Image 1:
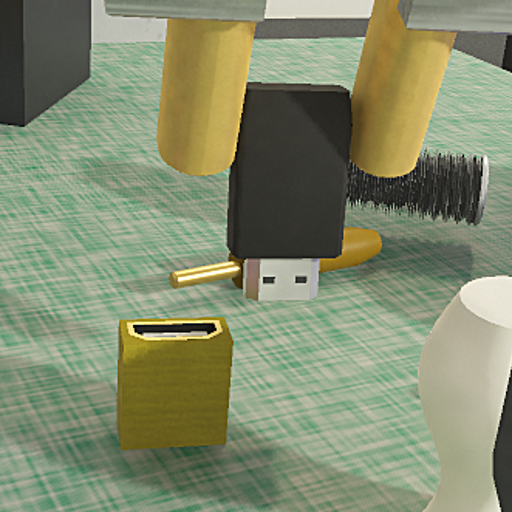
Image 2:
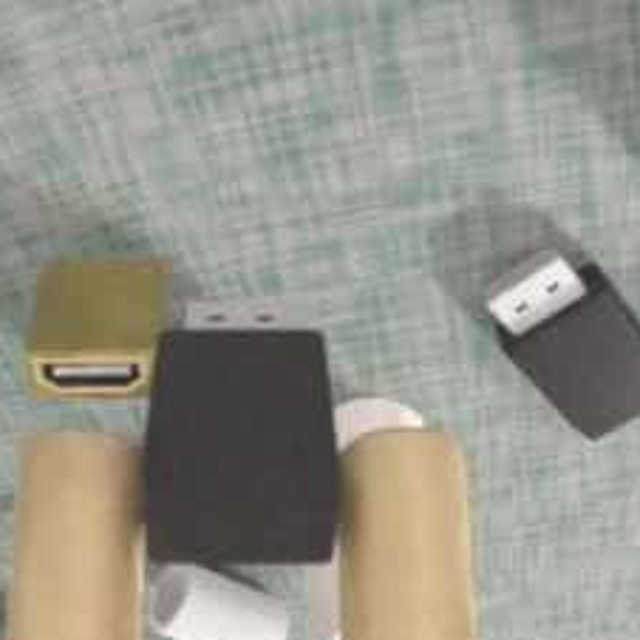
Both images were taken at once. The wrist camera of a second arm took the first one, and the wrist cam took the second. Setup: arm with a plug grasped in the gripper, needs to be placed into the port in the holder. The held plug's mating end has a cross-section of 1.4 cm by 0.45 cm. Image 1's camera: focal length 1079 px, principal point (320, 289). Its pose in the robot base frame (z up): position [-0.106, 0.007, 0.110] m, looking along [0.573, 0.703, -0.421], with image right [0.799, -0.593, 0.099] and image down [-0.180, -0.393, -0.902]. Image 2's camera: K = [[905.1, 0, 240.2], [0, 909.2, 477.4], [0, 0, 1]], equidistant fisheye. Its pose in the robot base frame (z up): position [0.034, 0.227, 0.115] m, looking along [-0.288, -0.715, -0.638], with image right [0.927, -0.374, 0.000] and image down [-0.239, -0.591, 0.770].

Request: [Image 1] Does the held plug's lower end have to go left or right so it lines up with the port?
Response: Left
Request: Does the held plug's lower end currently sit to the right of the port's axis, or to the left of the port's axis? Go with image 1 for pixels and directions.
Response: Right
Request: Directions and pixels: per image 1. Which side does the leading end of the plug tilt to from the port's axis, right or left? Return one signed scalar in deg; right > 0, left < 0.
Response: 1
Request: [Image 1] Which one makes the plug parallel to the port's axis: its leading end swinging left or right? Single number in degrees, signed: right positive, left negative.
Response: -1
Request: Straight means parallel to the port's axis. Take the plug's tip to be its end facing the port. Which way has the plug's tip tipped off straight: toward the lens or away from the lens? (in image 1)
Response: Toward the lens, by 6°.
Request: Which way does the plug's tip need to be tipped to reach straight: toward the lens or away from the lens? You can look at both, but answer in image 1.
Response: Away from the lens, by 6°.
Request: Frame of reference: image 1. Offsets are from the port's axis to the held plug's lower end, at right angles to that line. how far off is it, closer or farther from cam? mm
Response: farther, 15.6 mm
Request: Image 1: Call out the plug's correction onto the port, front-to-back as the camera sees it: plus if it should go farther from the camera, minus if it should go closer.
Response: -15.6 mm
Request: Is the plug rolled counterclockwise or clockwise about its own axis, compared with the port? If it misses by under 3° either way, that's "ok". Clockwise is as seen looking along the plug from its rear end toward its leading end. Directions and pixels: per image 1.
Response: ok
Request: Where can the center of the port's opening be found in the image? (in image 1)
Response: (175, 330)
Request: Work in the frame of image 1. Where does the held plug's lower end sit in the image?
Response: (280, 297)
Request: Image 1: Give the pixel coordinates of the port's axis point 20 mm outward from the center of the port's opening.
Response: (180, 224)
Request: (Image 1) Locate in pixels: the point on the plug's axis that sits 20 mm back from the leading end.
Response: (287, 195)
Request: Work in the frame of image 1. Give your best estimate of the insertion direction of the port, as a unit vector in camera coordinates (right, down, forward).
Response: [-0.10, 0.90, 0.42]
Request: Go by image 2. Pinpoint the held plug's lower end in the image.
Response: (240, 314)
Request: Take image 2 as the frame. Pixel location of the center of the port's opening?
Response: (91, 374)
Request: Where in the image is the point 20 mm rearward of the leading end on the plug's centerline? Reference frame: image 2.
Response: (240, 411)
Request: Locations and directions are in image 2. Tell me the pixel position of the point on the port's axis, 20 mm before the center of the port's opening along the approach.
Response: (74, 483)
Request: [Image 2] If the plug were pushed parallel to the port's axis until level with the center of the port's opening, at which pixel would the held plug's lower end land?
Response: (240, 312)
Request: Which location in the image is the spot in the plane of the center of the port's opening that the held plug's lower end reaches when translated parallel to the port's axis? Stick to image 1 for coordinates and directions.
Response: (280, 299)
